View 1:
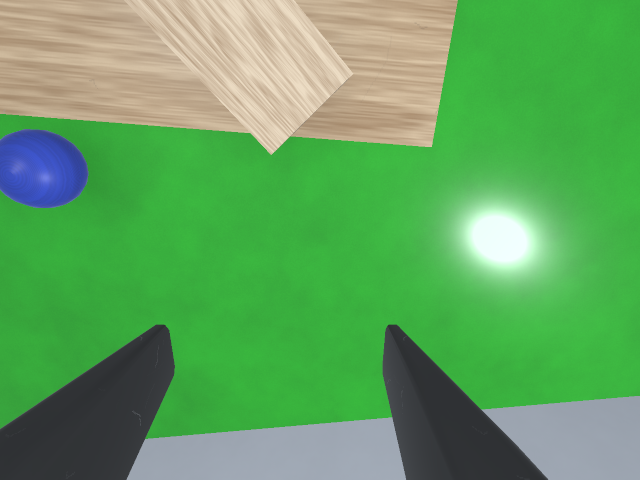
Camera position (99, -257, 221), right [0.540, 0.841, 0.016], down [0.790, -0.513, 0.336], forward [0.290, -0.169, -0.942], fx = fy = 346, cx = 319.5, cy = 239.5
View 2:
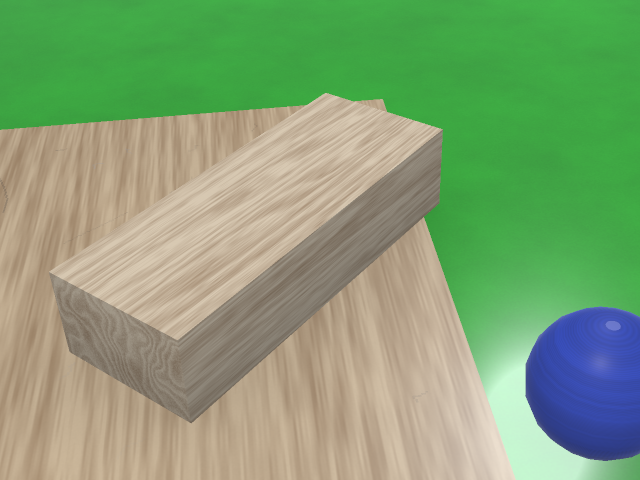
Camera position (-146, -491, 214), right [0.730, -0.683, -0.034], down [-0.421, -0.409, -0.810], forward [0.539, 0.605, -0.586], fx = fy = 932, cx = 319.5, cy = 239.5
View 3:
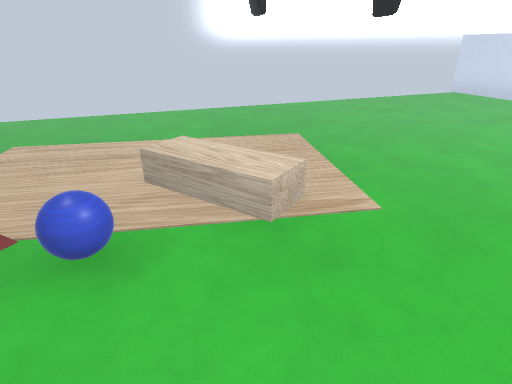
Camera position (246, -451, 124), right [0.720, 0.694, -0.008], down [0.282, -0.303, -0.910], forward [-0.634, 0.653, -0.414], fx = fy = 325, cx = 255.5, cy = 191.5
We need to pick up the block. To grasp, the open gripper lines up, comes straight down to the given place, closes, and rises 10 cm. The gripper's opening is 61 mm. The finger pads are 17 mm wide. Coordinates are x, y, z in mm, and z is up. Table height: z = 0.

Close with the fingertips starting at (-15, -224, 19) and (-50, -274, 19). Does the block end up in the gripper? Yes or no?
No
